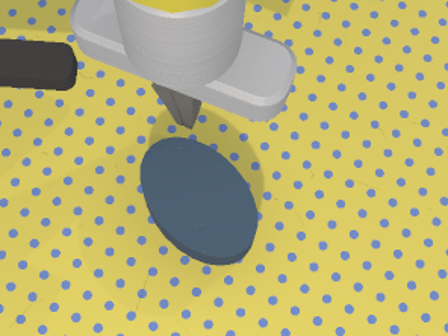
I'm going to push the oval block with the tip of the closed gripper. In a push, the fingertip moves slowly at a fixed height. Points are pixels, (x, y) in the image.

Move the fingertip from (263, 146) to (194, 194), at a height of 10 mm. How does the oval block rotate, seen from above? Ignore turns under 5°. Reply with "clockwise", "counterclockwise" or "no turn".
counterclockwise
